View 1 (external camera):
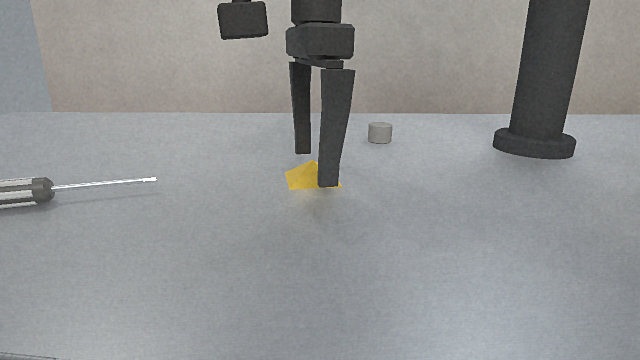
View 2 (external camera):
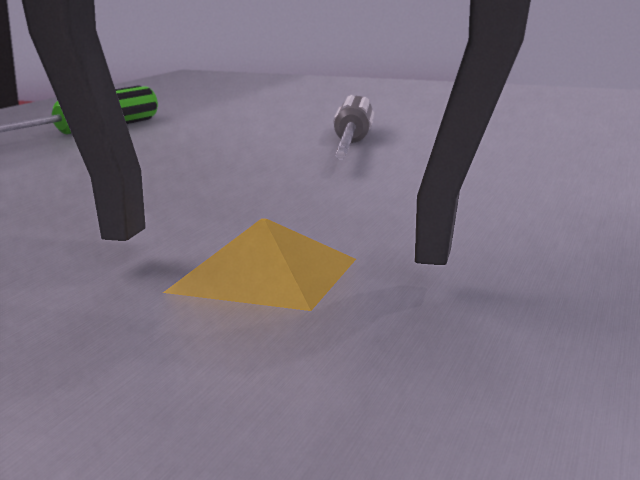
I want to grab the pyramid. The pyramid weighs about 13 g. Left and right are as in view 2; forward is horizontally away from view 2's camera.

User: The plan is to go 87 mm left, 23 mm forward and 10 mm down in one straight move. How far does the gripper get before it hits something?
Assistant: About 34 mm
